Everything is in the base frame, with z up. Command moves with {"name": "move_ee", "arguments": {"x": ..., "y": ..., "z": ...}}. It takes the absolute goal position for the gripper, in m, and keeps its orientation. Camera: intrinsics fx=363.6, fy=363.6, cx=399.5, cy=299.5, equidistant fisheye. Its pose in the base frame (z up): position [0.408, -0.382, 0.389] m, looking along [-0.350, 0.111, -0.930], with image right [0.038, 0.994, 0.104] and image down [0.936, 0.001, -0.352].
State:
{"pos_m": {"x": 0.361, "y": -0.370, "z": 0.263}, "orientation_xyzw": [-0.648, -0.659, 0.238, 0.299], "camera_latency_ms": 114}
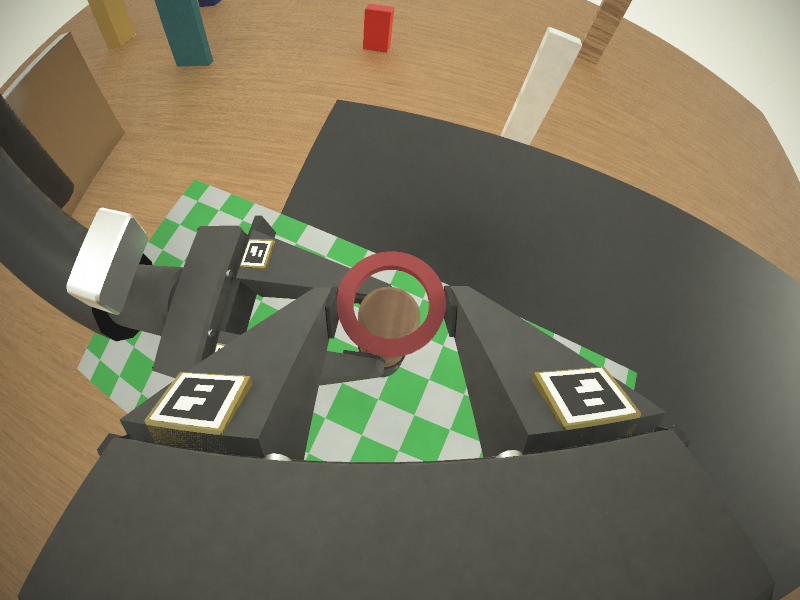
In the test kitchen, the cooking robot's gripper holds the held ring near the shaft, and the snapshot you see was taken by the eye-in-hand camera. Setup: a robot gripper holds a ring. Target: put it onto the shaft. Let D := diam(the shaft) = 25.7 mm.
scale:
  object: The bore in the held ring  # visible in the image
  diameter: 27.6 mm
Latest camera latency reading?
114 ms
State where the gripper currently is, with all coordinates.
{"x": 0.361, "y": -0.370, "z": 0.263}
